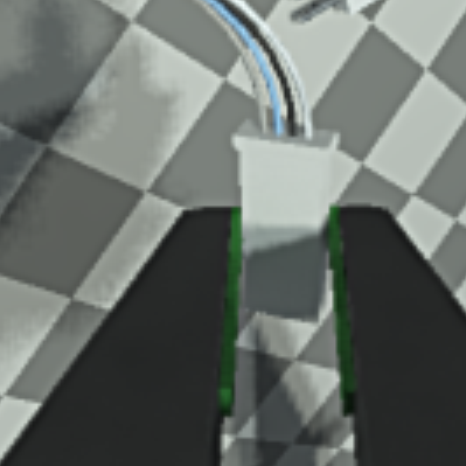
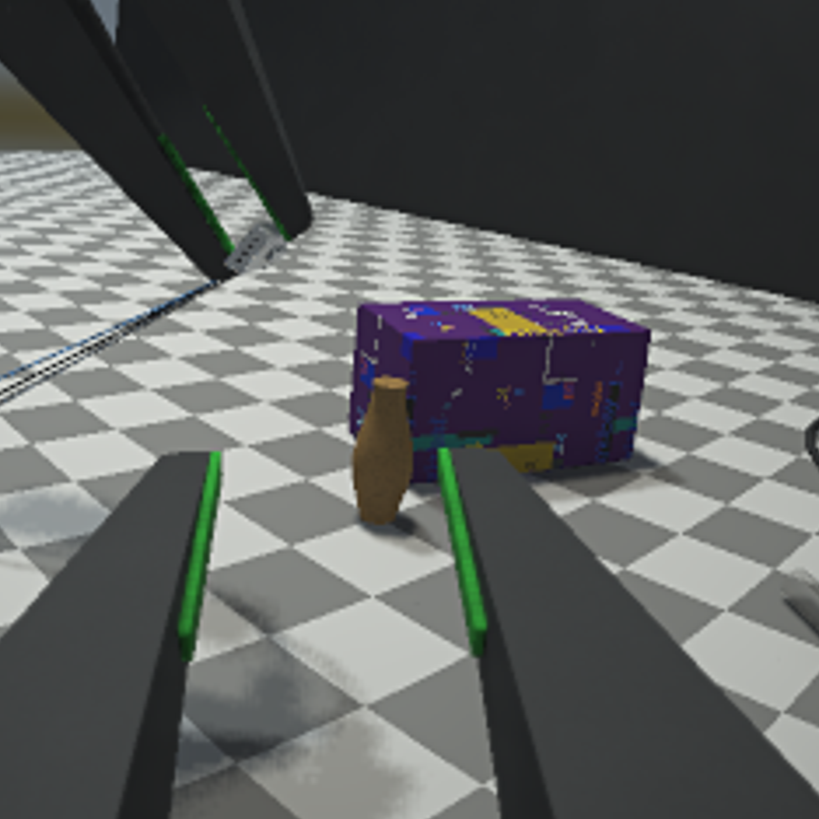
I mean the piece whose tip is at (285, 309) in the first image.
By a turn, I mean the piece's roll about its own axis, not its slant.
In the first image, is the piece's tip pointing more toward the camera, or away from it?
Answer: away
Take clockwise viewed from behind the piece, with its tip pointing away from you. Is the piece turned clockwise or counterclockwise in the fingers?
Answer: clockwise
